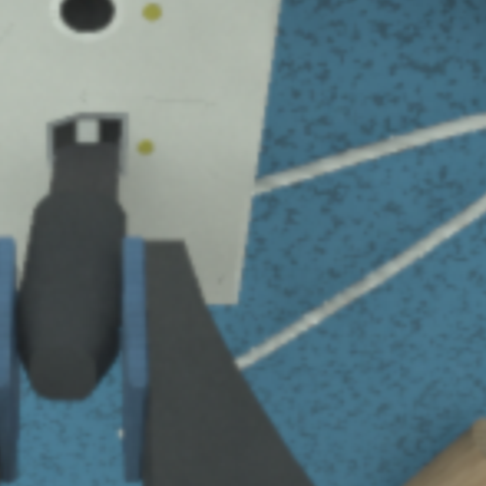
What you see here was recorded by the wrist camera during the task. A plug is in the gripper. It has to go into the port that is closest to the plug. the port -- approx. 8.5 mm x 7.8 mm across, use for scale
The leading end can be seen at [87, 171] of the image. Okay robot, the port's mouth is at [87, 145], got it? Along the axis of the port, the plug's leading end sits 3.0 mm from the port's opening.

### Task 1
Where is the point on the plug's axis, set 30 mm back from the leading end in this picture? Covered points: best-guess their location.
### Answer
[66, 342]
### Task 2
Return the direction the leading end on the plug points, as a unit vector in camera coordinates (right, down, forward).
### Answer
[0.07, -0.62, 0.78]
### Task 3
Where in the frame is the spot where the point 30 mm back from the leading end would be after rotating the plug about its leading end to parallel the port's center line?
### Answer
[87, 384]
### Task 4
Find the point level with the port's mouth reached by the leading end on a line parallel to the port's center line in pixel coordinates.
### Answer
[87, 152]
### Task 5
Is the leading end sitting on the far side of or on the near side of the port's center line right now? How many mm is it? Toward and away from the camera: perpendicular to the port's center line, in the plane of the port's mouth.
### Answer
far side, 1 mm
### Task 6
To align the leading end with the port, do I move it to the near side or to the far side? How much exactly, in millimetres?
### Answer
near side, 1 mm
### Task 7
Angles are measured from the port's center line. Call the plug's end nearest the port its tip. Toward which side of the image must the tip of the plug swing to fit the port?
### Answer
Left
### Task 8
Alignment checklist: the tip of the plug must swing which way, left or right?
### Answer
left
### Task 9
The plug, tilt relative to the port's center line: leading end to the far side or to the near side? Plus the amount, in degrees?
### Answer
far side, 11 degrees
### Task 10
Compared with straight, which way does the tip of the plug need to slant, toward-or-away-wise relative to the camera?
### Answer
Toward the camera
